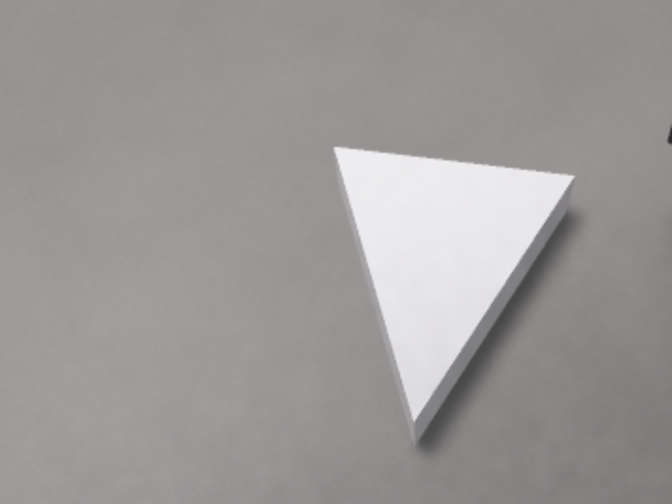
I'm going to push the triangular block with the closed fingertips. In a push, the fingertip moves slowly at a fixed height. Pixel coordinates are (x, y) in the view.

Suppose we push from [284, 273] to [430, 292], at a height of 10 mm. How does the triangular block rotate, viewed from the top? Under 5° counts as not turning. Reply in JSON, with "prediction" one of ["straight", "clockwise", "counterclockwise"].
{"prediction": "counterclockwise"}
